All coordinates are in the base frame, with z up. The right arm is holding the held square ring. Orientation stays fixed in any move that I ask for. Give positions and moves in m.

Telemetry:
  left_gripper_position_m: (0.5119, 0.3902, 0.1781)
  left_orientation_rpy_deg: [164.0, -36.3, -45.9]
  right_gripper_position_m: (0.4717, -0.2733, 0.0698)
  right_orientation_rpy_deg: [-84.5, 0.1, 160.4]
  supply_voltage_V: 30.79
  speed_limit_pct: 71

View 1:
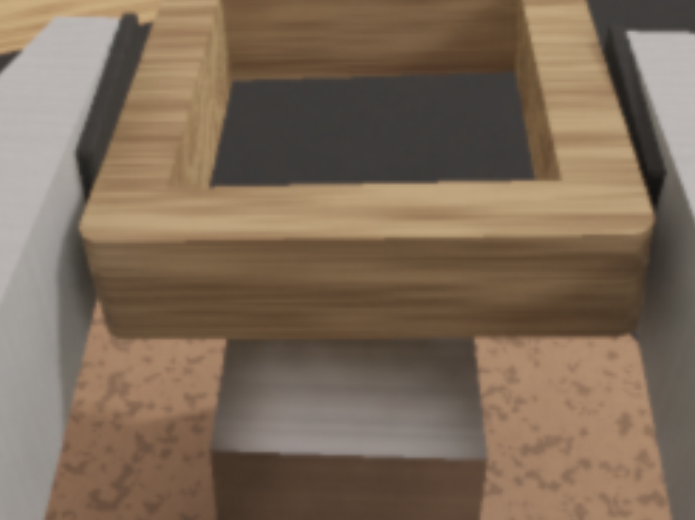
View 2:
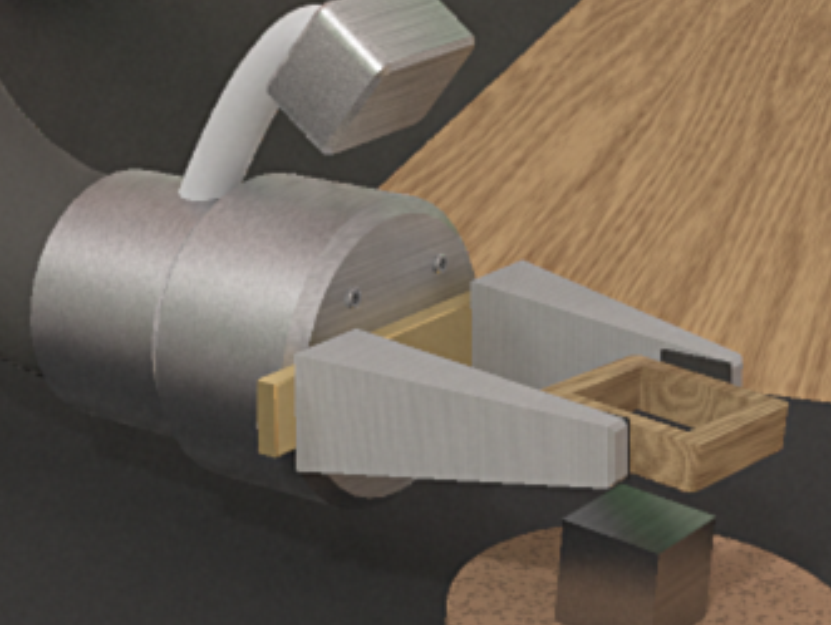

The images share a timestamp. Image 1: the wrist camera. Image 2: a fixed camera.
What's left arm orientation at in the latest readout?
[164.0, -36.3, -45.9]
